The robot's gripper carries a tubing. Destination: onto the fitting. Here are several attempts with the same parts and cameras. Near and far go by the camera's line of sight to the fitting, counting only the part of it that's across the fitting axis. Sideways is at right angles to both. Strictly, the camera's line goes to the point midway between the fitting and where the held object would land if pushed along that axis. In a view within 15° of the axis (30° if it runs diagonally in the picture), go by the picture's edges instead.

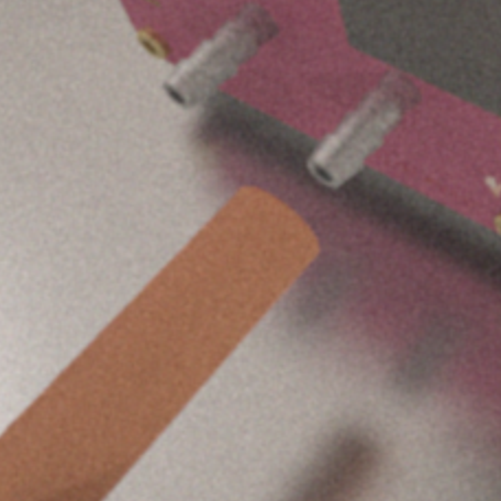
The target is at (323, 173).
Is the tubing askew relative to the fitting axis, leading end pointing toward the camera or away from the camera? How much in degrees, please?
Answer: 0°
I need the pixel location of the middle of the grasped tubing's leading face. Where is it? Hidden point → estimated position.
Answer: (280, 220)
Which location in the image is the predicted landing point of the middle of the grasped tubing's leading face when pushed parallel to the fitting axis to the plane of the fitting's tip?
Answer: (323, 173)

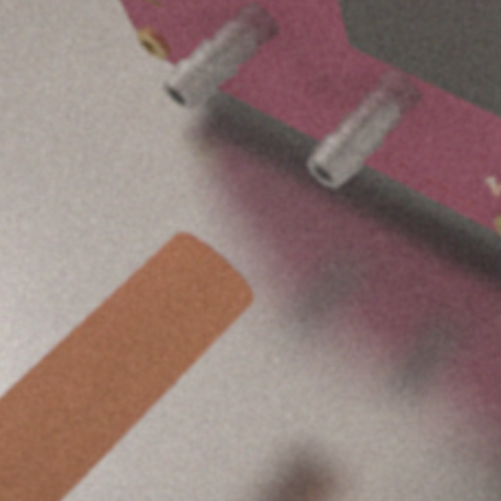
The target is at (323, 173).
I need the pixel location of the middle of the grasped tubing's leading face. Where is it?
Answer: (216, 266)
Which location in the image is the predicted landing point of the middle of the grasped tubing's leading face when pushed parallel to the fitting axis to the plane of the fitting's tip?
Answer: (306, 171)

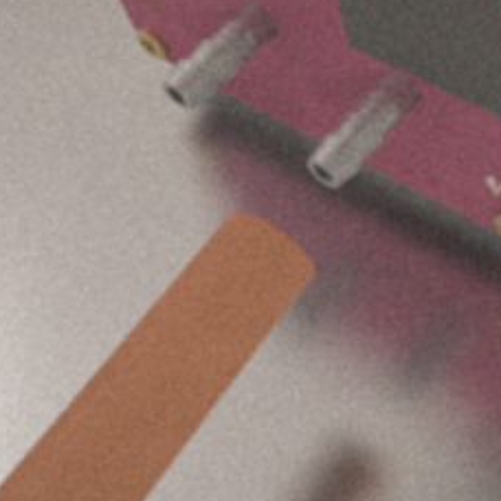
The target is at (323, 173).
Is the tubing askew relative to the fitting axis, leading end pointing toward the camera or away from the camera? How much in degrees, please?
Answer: 2° away
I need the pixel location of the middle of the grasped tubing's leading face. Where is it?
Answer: (272, 244)
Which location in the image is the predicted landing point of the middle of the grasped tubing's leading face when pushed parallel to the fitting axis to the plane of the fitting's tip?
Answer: (330, 179)

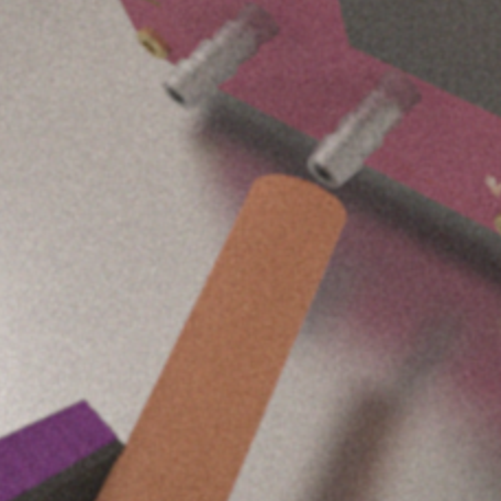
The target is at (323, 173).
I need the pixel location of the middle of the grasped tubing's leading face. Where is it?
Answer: (300, 200)
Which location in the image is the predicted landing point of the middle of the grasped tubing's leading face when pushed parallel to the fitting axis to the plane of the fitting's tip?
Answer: (318, 181)

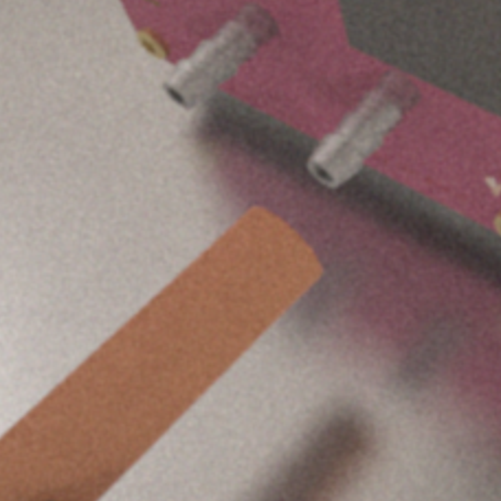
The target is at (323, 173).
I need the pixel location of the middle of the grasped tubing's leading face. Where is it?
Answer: (287, 240)
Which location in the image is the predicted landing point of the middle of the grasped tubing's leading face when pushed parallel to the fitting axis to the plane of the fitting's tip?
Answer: (326, 196)

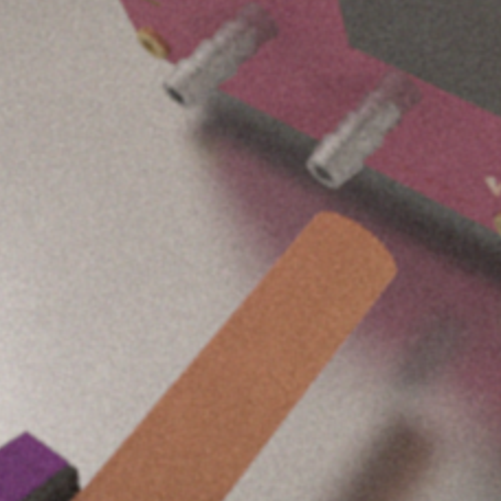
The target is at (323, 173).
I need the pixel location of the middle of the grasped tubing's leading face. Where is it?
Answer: (356, 243)
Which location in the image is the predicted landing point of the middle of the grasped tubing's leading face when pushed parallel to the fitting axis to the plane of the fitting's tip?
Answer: (377, 219)

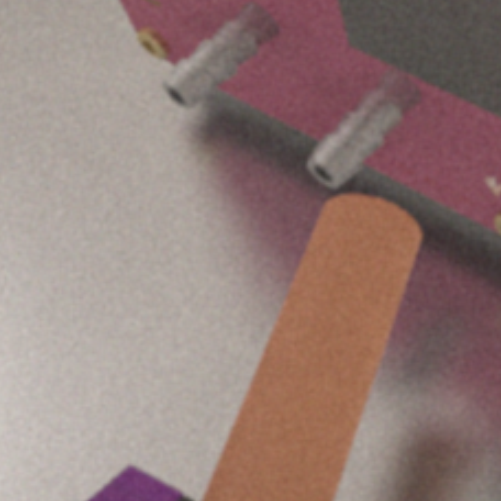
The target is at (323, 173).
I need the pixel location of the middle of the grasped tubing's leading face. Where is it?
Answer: (373, 222)
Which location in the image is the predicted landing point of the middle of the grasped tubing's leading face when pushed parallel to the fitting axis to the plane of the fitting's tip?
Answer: (386, 206)

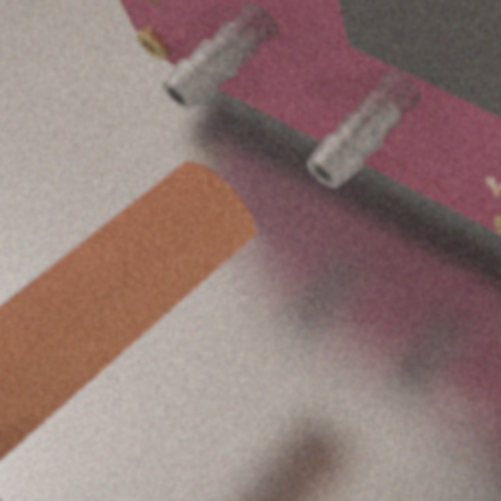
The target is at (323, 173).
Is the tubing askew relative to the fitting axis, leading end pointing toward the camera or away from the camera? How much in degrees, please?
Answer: 2° away
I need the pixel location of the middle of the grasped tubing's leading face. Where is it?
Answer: (220, 199)
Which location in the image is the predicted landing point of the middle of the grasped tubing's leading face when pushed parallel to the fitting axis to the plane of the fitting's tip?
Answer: (276, 141)
